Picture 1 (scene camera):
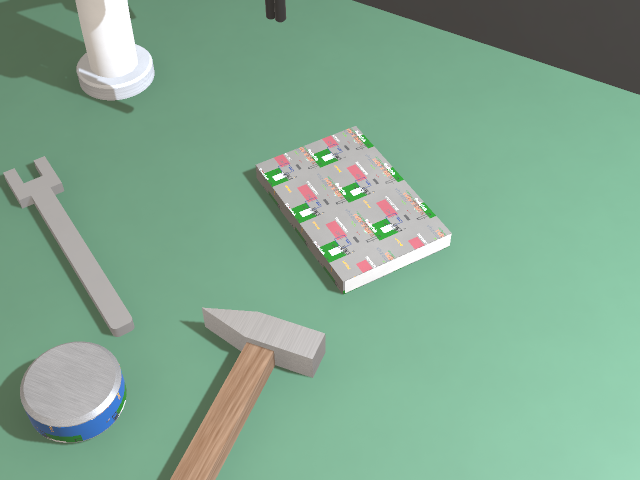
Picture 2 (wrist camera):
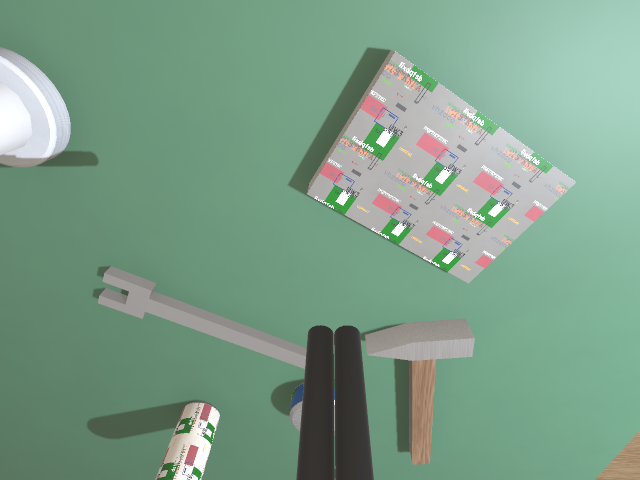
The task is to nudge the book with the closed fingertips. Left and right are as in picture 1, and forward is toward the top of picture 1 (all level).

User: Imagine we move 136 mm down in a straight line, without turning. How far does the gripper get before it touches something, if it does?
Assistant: All the way
